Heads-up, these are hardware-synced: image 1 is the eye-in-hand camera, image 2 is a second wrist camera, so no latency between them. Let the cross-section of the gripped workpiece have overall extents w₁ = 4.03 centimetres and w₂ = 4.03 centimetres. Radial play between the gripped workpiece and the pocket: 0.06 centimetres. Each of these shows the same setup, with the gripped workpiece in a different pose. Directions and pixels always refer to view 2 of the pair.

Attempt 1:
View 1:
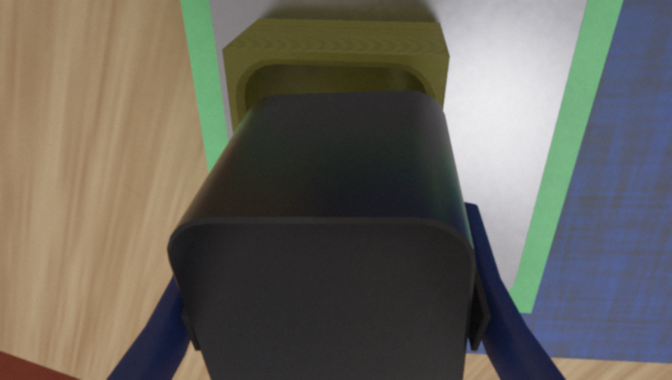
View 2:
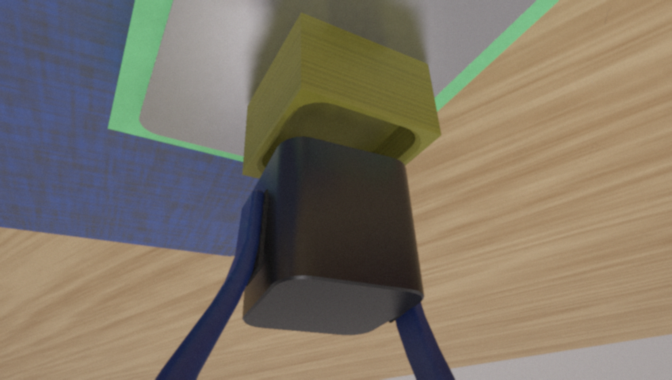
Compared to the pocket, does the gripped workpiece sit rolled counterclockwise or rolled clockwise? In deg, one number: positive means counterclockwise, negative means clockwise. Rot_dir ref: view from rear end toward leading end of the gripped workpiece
4

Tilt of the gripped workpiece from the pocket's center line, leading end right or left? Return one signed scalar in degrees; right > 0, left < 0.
0

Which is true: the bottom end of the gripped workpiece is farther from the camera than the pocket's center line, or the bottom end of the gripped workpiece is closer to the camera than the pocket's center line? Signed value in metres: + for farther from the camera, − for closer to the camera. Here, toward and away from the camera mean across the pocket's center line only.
-0.002

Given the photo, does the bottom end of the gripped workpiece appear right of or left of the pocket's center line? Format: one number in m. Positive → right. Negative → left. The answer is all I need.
-0.004
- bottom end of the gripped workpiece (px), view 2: (325, 183)
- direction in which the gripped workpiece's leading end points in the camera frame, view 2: [-0.04, -0.84, 0.54]

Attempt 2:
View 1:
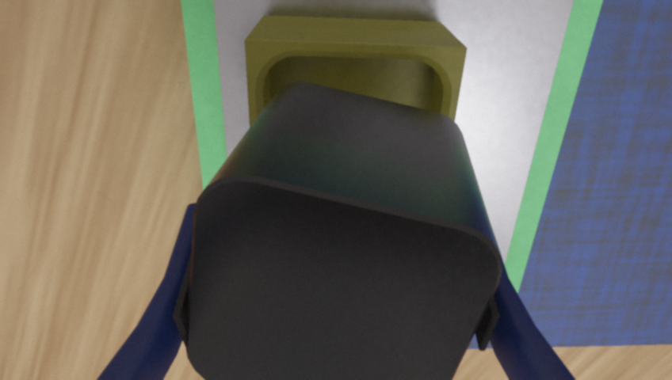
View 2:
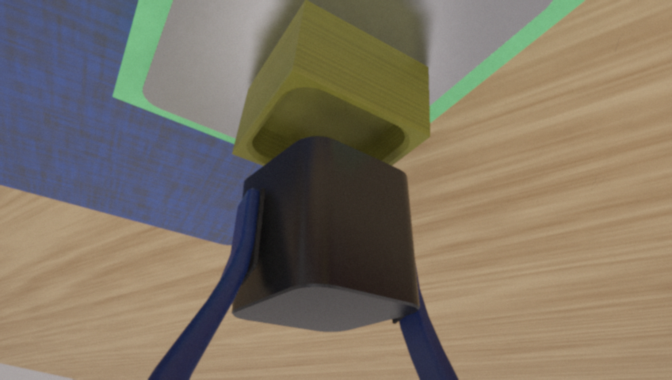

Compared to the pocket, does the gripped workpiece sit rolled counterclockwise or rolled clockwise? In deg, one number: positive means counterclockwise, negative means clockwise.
-9

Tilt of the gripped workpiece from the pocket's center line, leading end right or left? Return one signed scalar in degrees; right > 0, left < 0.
-6

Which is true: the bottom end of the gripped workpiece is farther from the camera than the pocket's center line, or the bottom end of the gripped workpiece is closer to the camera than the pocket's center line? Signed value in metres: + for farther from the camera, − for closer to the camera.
-0.002

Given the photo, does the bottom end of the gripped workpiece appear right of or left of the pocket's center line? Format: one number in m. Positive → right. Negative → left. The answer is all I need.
0.001
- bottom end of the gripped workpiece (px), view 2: (324, 181)
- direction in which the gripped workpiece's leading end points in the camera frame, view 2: [-0.01, -0.88, 0.47]

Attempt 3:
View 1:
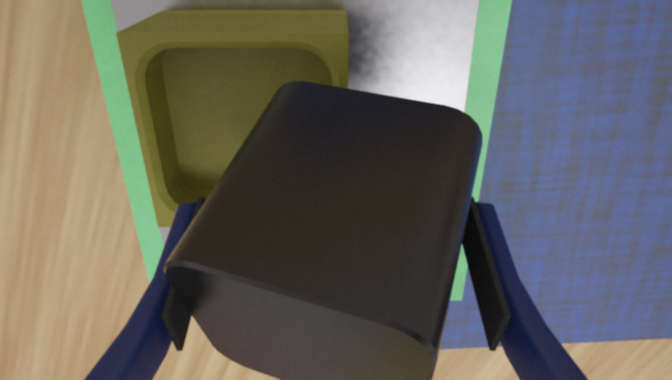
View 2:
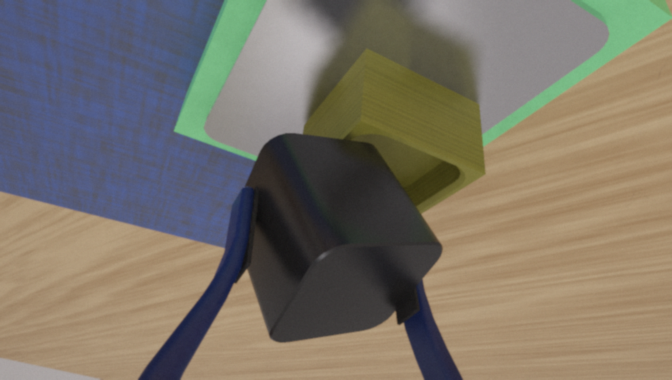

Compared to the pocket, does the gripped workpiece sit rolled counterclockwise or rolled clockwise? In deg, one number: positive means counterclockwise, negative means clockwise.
0

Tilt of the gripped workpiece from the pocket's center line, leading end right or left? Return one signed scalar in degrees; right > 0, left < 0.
-27

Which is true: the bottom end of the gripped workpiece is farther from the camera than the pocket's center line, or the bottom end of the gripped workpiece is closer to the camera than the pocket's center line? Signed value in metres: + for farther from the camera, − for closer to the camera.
-0.014

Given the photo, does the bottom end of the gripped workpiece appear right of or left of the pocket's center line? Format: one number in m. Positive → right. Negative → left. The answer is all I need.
-0.026
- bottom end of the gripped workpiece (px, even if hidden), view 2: (304, 186)
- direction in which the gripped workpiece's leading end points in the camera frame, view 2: [-0.38, -0.69, 0.62]

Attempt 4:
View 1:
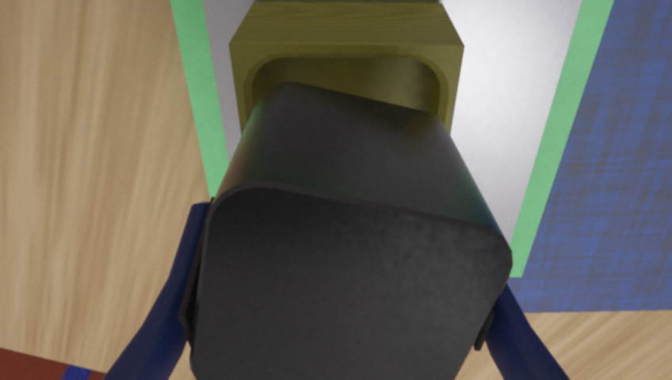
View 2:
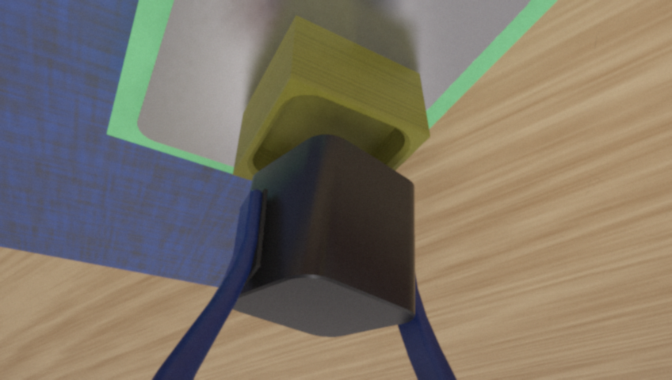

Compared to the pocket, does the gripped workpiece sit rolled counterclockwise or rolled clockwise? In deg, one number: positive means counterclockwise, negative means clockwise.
-13

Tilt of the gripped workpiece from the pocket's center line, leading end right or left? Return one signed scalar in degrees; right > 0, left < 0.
5

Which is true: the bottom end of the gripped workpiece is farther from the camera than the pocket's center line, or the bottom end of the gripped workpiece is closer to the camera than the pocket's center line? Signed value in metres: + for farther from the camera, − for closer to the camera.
-0.001

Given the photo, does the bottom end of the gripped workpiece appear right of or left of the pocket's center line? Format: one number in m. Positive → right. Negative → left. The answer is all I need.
0.002
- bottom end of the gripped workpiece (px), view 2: (332, 183)
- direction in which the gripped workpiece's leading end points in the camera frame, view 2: [0.09, -0.84, 0.53]
